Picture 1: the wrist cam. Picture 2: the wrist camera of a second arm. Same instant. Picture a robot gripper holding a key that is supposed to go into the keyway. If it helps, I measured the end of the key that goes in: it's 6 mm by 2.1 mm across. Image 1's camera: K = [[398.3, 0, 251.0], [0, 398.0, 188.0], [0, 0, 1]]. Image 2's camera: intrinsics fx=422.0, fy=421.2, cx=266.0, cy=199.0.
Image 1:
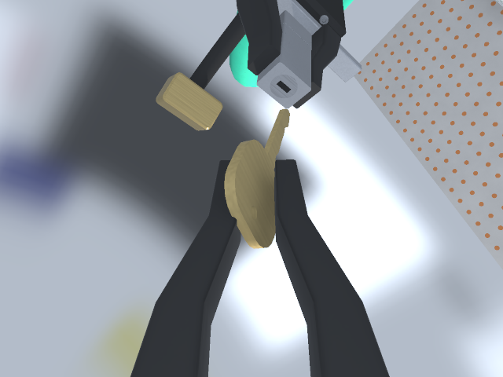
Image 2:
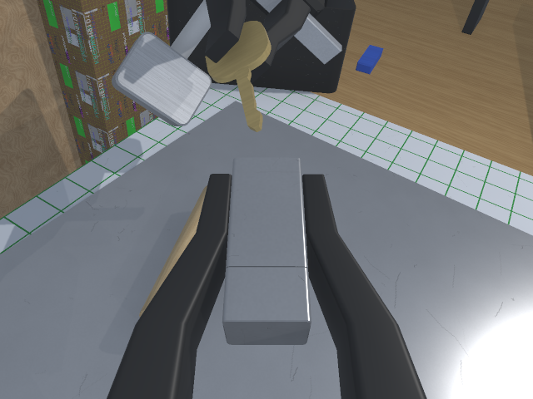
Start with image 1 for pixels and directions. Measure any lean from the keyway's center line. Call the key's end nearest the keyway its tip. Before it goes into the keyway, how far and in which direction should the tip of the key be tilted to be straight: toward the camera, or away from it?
7° toward the camera

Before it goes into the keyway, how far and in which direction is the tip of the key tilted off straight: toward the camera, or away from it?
7° away from the camera

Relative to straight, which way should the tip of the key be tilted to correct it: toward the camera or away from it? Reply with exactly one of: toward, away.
toward

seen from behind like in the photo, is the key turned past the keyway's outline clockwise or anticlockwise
clockwise

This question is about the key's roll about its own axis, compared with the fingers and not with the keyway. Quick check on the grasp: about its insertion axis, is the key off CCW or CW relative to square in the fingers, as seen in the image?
CCW

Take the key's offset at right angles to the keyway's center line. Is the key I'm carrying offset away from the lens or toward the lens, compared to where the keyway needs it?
It's offset toward the lens.

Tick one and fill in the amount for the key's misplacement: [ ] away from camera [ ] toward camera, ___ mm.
Toward camera, 7 mm

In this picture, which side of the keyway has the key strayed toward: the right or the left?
It has strayed toward the right.

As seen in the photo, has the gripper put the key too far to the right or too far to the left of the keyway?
It has put it too far to the right.

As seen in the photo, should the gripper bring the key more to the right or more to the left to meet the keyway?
It should bring it more to the left.

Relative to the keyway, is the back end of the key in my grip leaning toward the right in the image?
No

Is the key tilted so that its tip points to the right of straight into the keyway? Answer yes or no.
yes

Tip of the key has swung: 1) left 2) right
2
